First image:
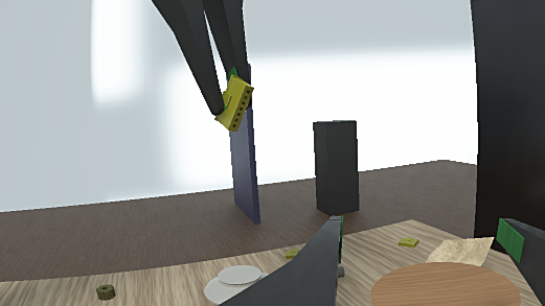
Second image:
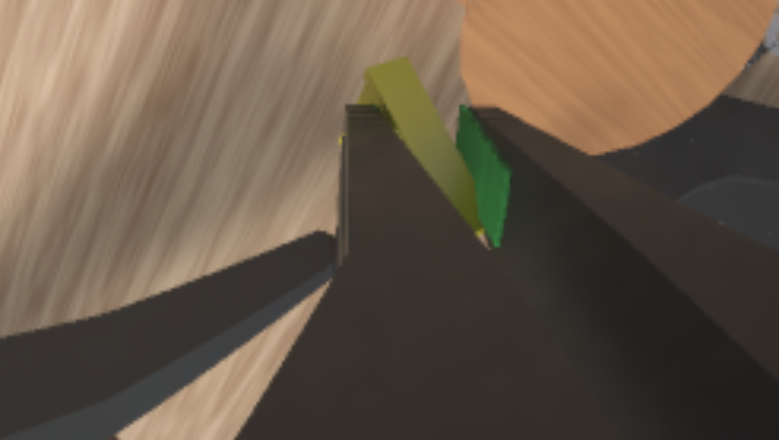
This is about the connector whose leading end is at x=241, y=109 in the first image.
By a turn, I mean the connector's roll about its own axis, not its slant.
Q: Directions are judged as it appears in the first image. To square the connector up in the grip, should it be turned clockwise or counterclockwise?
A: counterclockwise
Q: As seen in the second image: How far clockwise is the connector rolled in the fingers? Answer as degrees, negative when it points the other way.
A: -22
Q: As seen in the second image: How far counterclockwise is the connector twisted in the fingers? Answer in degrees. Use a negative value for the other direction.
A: 22
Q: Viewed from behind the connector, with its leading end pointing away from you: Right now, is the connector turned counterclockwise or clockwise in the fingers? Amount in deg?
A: counterclockwise, 22°
